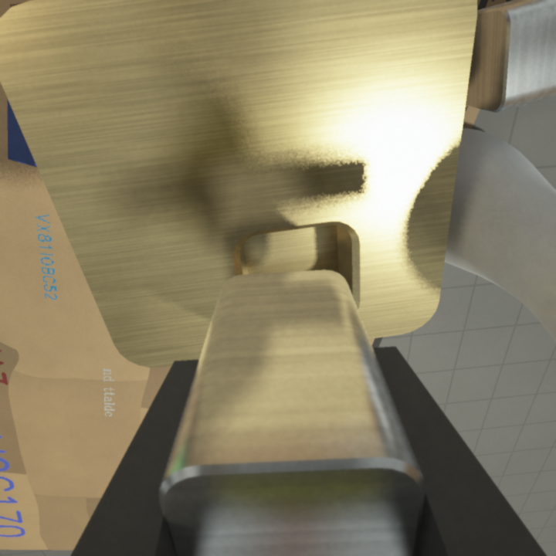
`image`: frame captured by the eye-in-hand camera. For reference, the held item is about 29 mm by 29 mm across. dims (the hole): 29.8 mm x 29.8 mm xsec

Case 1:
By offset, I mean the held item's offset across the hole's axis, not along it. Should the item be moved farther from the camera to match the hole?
No

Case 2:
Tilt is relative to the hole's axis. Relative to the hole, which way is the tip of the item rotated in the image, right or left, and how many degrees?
Right, 3 degrees

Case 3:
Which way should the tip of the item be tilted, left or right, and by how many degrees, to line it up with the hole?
Left, 3 degrees

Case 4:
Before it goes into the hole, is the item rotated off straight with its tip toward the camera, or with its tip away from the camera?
It's rotated with its tip away from the camera.

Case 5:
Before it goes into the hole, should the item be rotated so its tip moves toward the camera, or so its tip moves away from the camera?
It should be rotated so its tip moves toward the camera.

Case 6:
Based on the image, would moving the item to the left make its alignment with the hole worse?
Yes

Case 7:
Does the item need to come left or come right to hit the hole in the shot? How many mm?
Right, 5.6 mm

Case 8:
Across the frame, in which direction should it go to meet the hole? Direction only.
right

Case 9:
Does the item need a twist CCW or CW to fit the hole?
It needs a 3° twist CCW.

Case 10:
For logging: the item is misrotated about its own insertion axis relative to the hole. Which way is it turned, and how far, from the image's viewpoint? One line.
clockwise 3 degrees
